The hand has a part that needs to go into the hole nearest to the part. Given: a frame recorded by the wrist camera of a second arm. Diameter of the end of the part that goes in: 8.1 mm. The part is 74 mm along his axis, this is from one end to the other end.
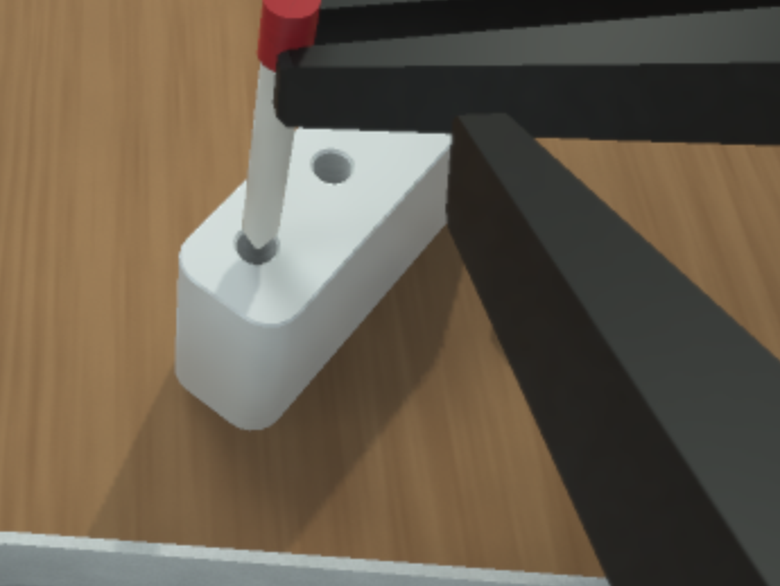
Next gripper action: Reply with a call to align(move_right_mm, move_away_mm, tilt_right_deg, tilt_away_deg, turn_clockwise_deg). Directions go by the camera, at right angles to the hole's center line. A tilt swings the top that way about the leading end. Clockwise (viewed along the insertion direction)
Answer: align(-0.3, -0.1, 0, 0, 0)
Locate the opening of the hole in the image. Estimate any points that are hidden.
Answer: (256, 245)
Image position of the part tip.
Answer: (258, 244)
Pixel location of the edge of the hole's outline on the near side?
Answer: (254, 262)
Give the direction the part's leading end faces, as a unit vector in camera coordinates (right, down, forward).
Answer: [0.00, 0.60, 0.80]
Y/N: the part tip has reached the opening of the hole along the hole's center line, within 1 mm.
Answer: yes
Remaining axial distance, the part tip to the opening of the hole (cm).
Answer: 0.0 cm
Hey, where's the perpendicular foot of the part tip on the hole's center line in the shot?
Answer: (256, 244)
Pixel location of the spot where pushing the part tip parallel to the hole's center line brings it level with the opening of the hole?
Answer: (258, 245)
